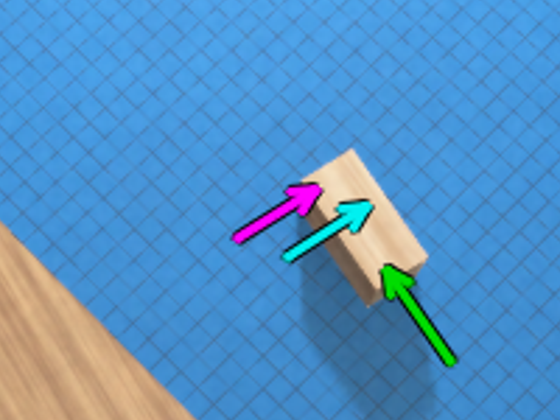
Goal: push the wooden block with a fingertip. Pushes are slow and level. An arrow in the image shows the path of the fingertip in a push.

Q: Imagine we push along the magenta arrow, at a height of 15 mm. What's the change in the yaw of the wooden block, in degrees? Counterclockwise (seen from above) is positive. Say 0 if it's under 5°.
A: -30
